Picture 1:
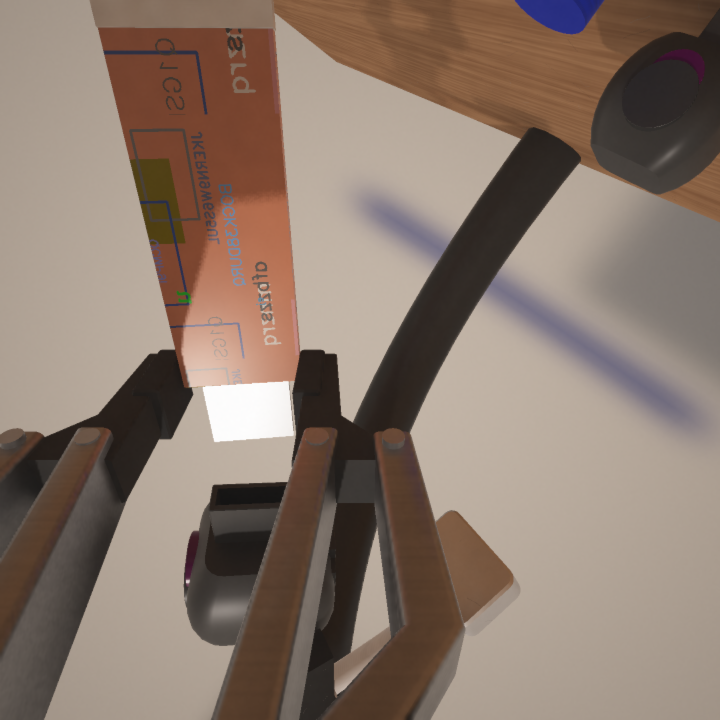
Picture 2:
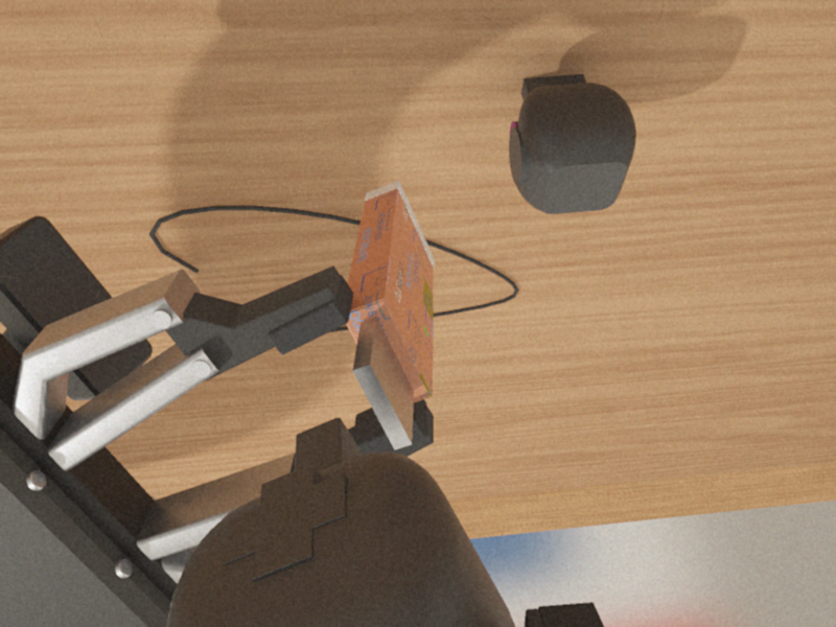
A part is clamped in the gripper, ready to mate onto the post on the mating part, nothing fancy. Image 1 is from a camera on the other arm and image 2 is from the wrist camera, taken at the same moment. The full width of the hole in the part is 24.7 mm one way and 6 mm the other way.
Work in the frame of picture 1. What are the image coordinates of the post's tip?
[254, 433]
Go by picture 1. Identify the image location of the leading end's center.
[258, 495]
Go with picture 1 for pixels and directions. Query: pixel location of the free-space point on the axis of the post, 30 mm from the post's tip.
[265, 503]
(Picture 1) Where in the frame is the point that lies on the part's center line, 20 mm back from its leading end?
[261, 532]
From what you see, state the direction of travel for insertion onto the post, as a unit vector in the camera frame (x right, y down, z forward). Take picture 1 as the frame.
[0.00, -0.85, -0.53]
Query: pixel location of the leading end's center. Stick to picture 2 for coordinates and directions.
[348, 474]
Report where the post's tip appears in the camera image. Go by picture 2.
[382, 408]
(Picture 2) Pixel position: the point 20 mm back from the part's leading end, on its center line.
[352, 548]
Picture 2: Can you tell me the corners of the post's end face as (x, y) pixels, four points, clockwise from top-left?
[352, 370], [370, 364], [411, 444], [394, 449]
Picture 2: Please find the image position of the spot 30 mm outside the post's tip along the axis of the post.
[373, 501]
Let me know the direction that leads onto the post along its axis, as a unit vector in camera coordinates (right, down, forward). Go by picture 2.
[0.02, -0.47, 0.88]
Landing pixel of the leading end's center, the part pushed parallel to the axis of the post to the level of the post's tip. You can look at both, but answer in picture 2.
[356, 420]
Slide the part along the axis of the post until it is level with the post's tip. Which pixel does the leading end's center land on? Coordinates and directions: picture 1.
[250, 449]
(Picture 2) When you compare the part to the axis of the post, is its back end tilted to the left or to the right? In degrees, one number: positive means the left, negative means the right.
-7.1
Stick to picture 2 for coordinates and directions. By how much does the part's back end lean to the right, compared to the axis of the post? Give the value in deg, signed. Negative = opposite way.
7.1
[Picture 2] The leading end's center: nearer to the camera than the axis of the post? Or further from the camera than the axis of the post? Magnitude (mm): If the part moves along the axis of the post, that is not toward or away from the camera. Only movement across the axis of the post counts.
4.0 mm further
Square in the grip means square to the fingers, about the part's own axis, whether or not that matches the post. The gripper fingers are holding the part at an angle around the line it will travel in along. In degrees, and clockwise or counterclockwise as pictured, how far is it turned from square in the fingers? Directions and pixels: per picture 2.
23.5 degrees, counterclockwise
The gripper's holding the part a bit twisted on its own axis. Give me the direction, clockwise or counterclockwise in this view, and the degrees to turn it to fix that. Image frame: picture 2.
Clockwise, 23.5°
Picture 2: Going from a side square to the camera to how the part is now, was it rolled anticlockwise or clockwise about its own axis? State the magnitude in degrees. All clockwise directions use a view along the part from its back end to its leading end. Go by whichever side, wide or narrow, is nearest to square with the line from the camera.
23.5 degrees anticlockwise
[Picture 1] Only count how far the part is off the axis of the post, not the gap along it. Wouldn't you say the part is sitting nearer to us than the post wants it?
Yes
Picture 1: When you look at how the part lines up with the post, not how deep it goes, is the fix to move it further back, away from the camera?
Yes
